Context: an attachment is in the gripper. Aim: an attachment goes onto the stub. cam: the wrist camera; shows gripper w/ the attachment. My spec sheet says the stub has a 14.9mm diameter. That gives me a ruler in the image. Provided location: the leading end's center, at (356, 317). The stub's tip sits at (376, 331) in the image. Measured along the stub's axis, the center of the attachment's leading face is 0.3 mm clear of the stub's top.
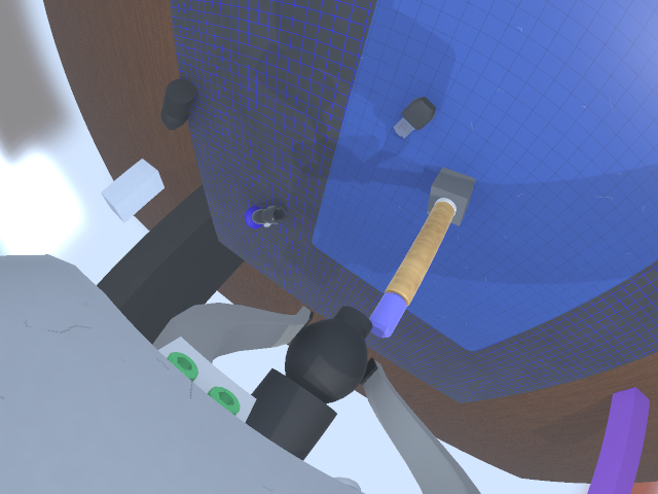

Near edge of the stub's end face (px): (379, 328)
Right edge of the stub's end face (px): (385, 337)
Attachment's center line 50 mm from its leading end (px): (301, 396)
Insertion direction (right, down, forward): [0.55, -0.68, 0.49]
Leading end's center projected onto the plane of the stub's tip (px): (357, 317)

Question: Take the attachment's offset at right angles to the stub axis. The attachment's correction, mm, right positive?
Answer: 13.2 mm

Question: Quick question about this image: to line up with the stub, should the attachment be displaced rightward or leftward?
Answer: It should be displaced rightward.

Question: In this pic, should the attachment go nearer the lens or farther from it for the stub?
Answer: Farther

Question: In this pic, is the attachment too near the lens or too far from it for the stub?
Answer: Too near

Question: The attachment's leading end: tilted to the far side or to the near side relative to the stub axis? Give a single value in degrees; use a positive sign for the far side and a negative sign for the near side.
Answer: -1
